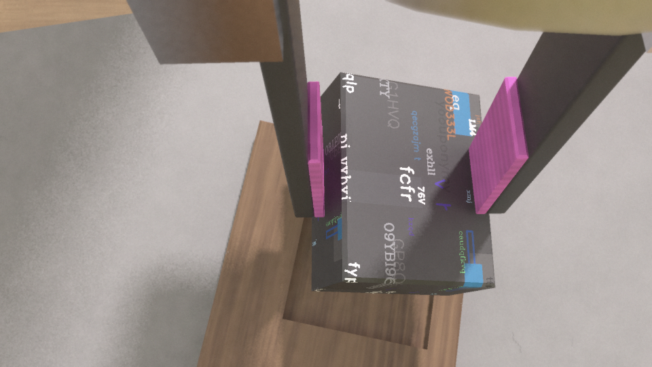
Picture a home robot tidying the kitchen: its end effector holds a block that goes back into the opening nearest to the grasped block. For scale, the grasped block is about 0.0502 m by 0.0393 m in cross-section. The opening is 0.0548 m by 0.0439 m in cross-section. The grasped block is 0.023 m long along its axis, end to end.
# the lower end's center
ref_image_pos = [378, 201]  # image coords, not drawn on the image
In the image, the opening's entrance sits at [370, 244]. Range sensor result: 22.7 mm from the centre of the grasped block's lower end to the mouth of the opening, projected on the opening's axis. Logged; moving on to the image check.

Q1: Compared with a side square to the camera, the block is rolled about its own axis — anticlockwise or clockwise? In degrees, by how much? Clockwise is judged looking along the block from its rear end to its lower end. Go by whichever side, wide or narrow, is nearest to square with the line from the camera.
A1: 31° clockwise
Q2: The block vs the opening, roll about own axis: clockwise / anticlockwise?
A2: anticlockwise
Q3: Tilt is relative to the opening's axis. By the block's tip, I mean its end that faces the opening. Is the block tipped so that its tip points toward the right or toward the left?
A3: Its tip points toward the left.
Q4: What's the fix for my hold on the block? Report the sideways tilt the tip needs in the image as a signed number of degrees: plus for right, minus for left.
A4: 11°
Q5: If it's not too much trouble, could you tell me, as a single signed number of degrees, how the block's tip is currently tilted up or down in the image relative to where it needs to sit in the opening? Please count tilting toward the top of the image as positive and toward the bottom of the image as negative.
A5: +2°
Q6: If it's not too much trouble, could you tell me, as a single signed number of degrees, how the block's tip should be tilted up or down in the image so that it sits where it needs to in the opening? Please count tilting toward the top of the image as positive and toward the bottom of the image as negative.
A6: -2°
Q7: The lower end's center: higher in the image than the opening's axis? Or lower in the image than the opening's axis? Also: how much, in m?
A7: 0.0070 m higher
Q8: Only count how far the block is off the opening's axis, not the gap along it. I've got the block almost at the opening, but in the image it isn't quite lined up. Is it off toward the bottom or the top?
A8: top
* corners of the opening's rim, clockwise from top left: [318, 148], [448, 179], [427, 349], [282, 318]
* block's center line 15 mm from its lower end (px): [403, 187]
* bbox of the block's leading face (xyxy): [313, 111, 443, 292]
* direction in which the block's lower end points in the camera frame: [-0.33, 0.26, 0.90]
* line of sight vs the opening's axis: 18°
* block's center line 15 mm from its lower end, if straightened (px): [392, 184]
